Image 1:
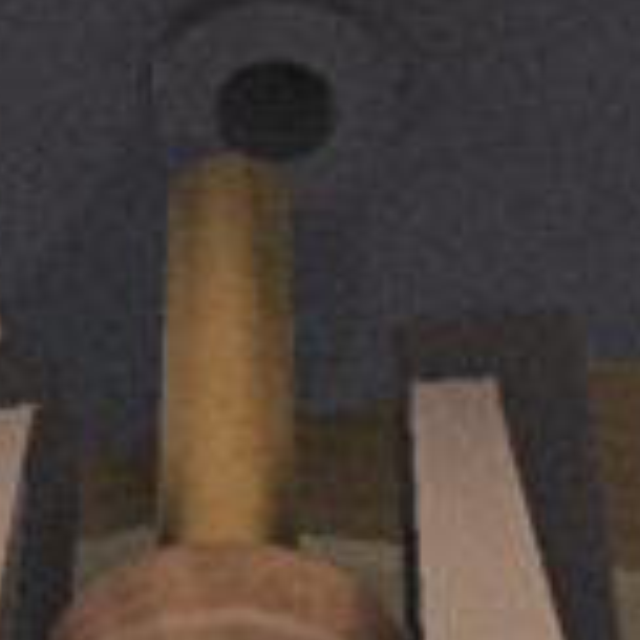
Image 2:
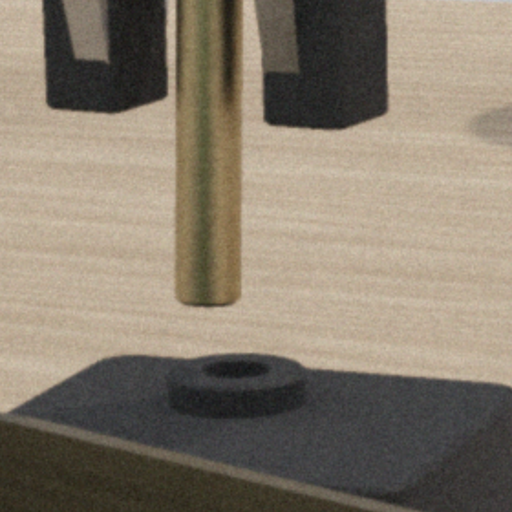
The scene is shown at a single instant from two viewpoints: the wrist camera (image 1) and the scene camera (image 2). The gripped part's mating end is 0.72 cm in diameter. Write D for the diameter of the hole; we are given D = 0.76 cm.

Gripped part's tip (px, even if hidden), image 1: [228, 199]
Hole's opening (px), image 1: [275, 112]
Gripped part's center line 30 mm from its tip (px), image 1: [227, 530]
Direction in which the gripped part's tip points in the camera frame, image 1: [0.02, -0.63, 0.78]
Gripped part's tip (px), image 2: [207, 302]
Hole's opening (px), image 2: [236, 369]
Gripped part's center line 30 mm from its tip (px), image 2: [209, 24]
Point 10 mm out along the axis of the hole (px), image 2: [233, 279]
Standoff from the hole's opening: 7.4 mm
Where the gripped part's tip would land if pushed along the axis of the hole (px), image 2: [209, 368]
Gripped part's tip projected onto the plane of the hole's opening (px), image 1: [230, 127]
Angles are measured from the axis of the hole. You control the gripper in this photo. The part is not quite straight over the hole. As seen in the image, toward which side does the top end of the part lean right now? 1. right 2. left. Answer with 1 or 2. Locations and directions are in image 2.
1
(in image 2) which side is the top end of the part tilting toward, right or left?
right
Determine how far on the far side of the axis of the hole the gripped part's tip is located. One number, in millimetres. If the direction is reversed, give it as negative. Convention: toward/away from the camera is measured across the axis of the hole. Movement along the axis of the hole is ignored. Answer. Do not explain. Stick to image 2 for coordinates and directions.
0.7
